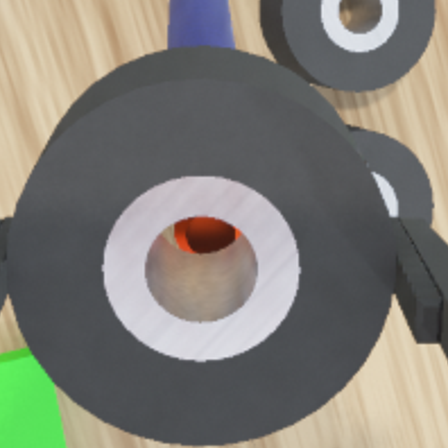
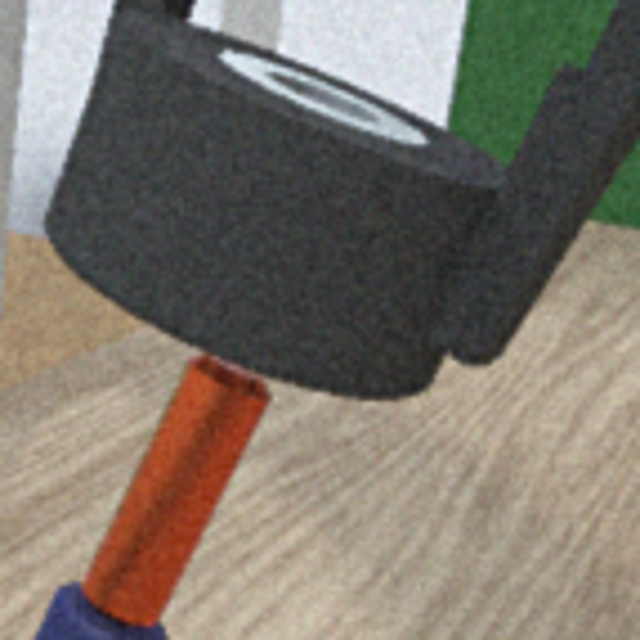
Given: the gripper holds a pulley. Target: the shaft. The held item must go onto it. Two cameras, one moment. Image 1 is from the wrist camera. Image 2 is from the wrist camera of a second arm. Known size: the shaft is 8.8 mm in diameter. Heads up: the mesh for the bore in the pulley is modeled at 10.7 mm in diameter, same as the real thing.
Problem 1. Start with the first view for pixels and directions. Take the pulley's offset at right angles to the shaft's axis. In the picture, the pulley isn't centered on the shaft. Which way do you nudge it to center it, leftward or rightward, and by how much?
Rightward, 0.9 mm
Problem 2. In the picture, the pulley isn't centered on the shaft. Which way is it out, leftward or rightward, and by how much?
Leftward, 0.9 mm
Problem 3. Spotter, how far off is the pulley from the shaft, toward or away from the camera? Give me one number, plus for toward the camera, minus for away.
+6.5 mm
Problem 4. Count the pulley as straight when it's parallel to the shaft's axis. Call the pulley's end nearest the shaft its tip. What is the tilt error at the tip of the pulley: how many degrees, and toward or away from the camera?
7° away from the camera
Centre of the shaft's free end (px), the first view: (210, 235)
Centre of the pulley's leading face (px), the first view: (201, 208)
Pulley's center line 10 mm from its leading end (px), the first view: (201, 238)
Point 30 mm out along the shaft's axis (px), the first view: (218, 380)
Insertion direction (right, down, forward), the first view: [-0.02, -0.35, 0.94]
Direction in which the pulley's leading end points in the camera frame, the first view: [0.00, -0.23, 0.97]
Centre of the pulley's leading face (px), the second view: (238, 302)
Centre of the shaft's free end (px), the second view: (236, 365)
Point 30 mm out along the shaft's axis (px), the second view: (386, 59)
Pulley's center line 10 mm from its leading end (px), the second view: (283, 196)
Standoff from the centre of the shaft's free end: 6.2 mm
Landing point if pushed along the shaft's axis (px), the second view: (208, 365)
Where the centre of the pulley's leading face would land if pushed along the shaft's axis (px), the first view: (200, 185)
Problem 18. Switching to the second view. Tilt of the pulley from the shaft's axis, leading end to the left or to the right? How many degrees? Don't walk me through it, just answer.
Right, 3°
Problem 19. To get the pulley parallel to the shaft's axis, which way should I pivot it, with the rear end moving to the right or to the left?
Right
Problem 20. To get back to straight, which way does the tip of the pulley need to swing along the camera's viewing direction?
Toward the camera
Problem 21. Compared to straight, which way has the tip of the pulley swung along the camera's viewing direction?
Away from the camera
